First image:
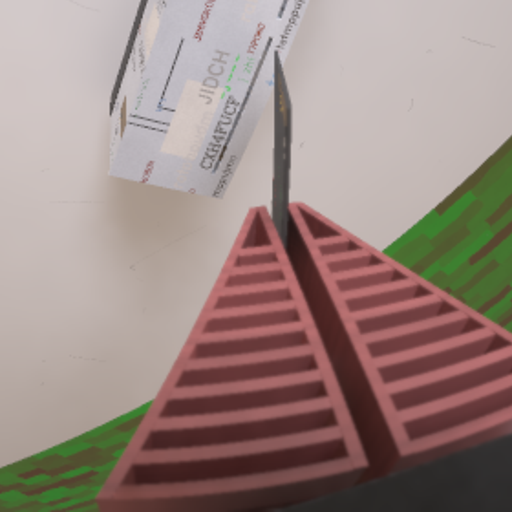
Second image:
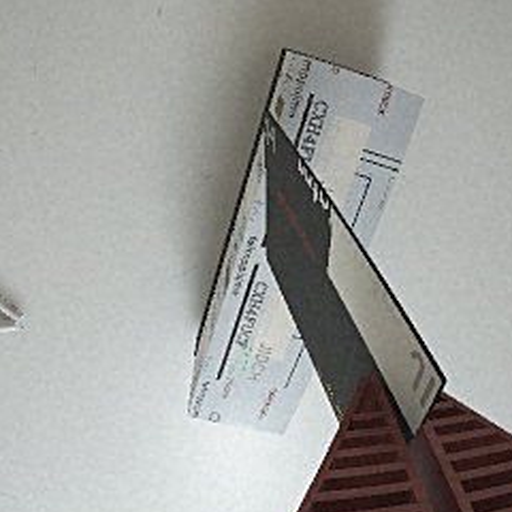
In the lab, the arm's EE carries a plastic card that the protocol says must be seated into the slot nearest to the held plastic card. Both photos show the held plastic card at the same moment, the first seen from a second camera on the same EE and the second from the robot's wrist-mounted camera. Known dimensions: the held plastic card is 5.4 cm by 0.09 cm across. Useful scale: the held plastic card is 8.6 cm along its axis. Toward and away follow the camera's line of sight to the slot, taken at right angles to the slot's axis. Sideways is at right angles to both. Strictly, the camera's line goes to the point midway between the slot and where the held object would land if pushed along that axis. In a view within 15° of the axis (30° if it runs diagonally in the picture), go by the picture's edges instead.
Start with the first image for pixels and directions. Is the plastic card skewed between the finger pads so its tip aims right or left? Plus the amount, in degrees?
Right, 14°
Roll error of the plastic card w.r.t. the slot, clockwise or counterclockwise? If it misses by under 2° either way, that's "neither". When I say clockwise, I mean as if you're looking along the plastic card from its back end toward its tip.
Counterclockwise
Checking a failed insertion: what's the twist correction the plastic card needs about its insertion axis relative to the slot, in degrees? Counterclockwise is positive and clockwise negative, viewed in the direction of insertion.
-20°
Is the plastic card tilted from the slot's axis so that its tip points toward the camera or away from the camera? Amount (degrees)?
Away, 22°
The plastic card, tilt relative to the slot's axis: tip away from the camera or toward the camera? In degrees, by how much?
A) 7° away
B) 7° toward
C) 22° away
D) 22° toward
C
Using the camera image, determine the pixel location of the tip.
(275, 136)
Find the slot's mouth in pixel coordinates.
(241, 110)
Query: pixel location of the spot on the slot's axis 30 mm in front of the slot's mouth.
(261, 160)
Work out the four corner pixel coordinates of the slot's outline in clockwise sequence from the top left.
(268, 40), (272, 41), (216, 172), (212, 171)
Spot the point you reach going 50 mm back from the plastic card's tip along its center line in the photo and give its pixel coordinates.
(278, 193)
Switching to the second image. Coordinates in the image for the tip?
(266, 191)
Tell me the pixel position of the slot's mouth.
(286, 173)
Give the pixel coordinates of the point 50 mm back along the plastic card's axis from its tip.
(333, 318)
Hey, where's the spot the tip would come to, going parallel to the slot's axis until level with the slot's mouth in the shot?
(264, 174)
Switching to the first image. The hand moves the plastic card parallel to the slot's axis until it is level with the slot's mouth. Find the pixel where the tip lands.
(262, 109)
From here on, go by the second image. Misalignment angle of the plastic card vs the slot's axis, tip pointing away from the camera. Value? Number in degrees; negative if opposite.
-20
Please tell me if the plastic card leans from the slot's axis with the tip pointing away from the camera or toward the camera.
Toward
